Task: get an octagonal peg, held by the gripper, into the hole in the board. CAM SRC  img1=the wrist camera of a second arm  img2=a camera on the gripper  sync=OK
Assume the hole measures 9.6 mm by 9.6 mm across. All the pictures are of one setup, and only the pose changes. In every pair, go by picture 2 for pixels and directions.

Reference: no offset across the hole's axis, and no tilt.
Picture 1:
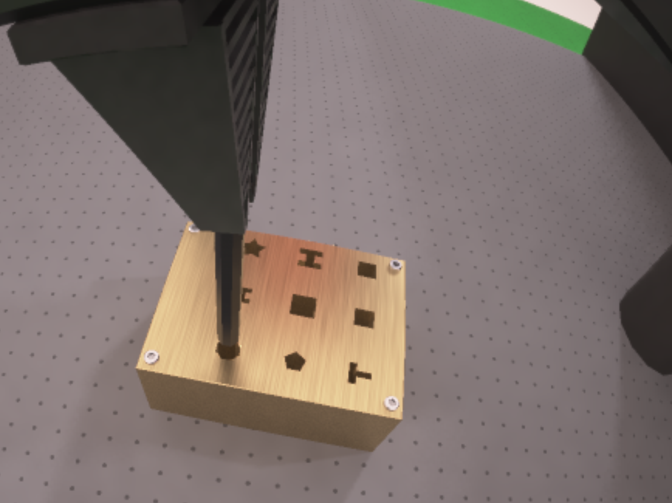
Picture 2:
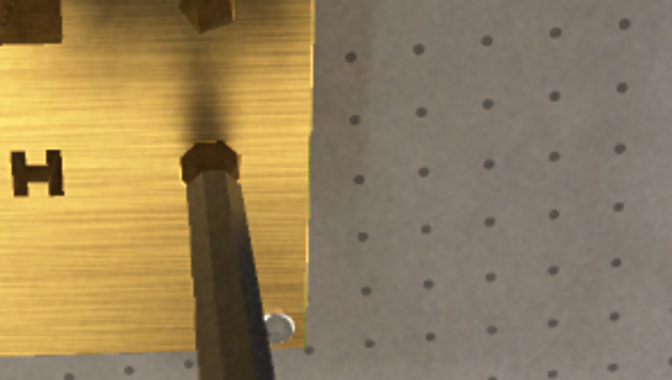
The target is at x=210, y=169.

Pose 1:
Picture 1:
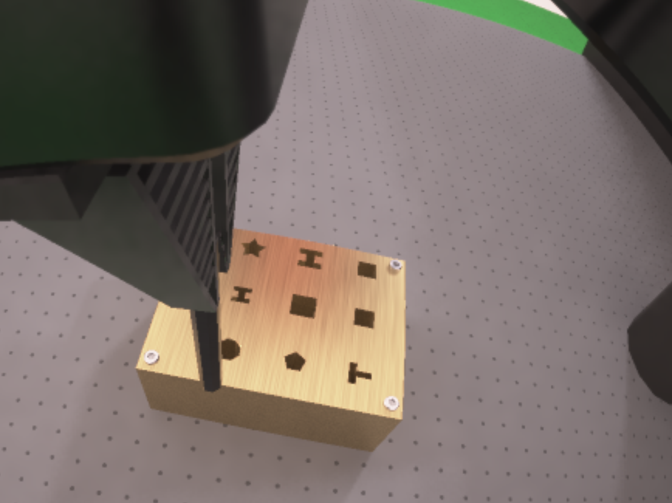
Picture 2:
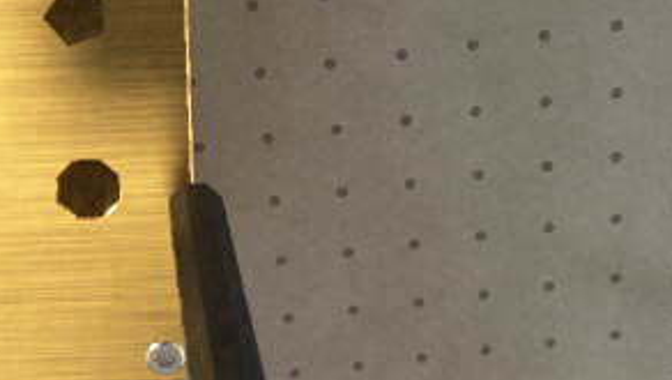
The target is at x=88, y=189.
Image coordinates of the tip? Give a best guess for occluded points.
x=195, y=206

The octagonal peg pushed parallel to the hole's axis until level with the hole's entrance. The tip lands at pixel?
x=195, y=206

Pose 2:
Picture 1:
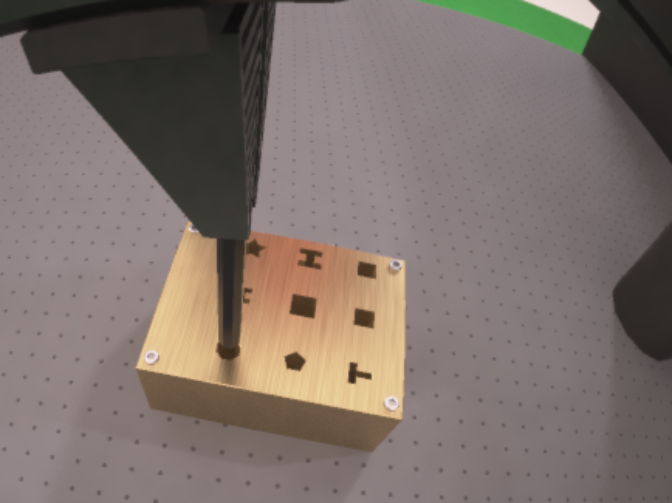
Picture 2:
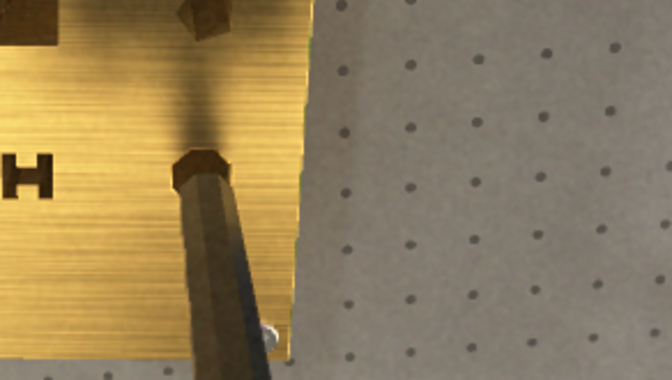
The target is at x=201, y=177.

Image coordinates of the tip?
x=205, y=197

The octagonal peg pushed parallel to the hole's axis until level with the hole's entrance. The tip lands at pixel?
x=203, y=175

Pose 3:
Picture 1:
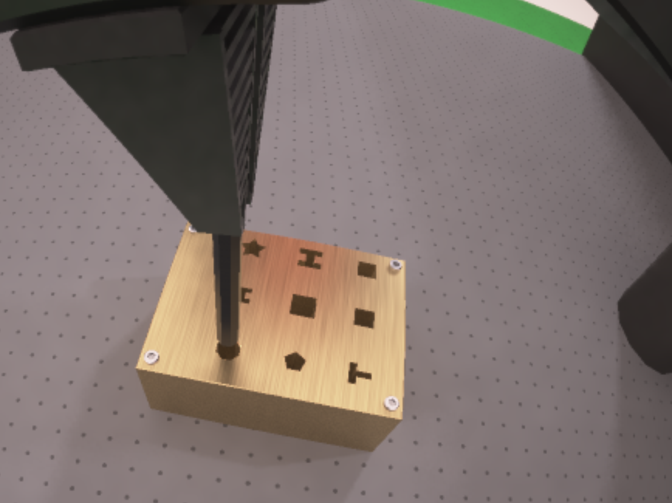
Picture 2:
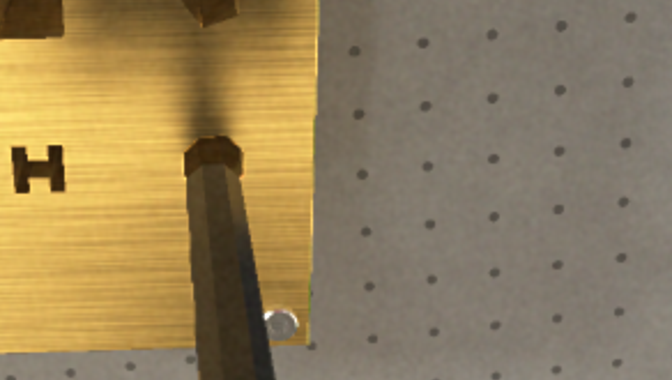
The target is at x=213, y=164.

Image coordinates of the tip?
x=212, y=187

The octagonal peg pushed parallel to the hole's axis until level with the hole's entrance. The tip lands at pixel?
x=210, y=166

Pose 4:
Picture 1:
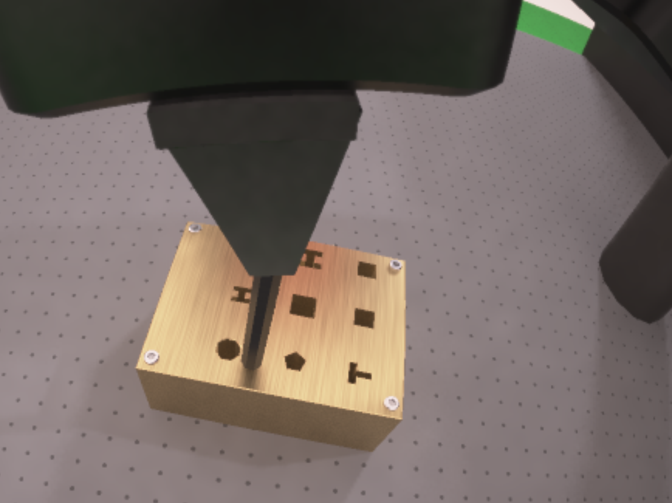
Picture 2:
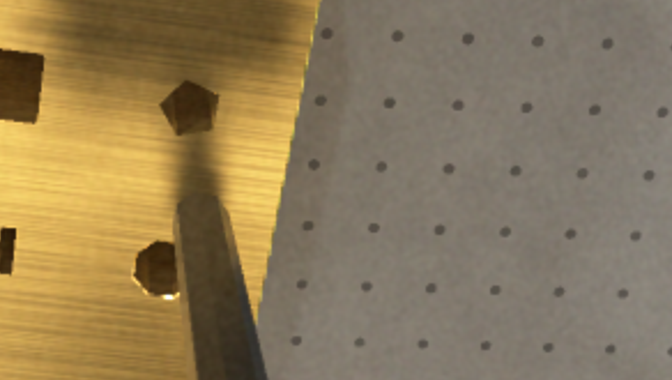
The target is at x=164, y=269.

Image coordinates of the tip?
x=200, y=217

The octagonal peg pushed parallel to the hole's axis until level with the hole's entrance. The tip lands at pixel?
x=200, y=214

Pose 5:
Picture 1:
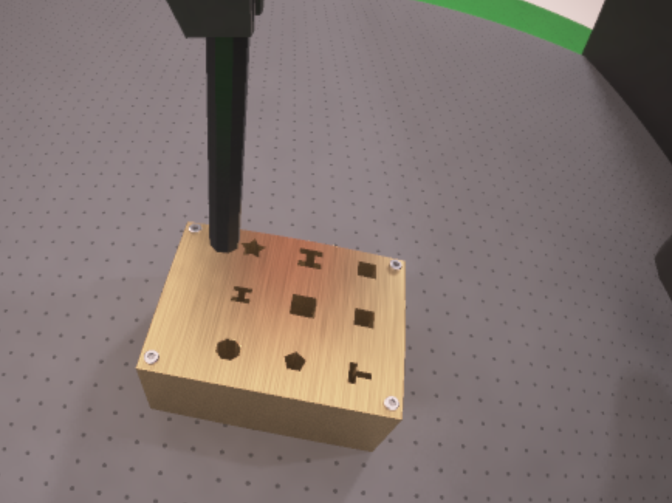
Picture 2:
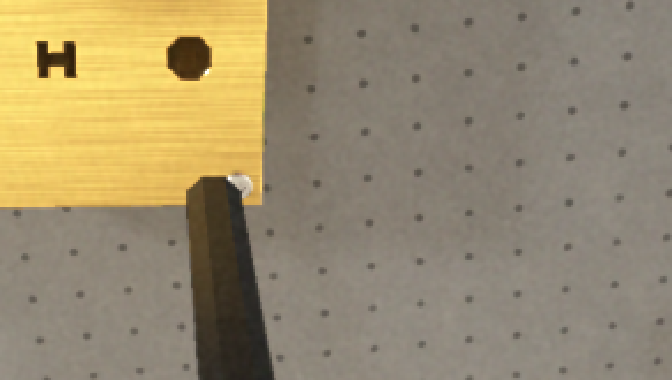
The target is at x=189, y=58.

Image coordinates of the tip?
x=213, y=199

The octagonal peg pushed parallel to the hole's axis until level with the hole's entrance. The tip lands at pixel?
x=197, y=63
